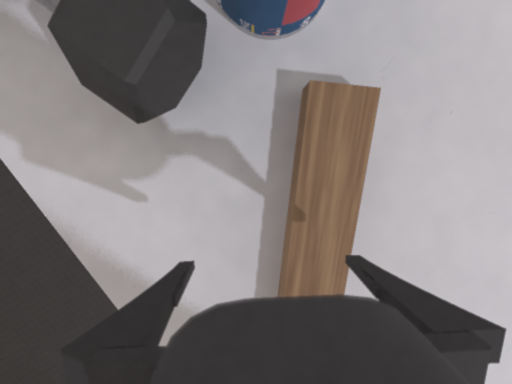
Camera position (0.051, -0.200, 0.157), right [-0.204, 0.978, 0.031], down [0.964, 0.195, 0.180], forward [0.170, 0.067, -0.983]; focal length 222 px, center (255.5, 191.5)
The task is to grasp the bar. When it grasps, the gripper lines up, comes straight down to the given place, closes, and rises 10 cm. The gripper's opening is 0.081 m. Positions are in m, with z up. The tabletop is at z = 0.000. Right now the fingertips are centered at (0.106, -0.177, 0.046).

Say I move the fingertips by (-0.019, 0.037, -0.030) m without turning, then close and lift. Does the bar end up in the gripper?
Yes.
